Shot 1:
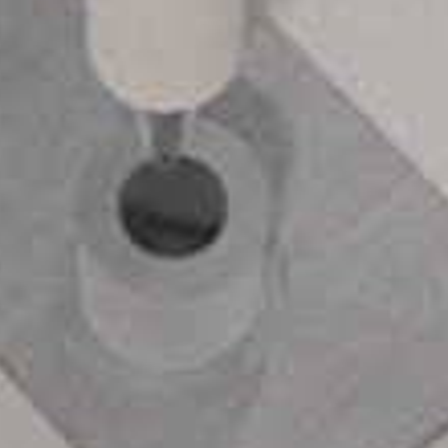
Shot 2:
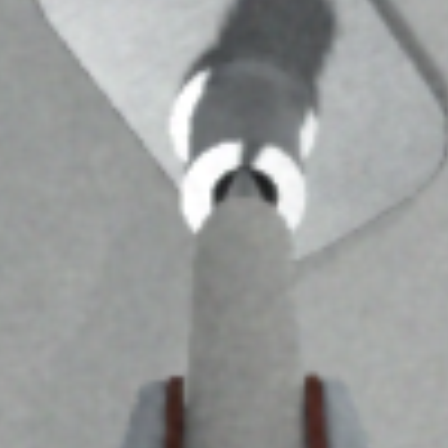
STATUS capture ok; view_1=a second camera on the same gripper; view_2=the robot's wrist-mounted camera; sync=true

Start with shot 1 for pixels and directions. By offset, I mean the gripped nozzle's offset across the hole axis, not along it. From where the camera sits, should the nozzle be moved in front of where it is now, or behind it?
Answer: in front

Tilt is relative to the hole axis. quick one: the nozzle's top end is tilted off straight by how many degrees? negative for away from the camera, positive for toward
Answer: -5°

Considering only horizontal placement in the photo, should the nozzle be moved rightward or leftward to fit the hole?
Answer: It should be moved rightward.

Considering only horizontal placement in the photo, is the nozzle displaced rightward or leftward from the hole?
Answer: It's displaced leftward.
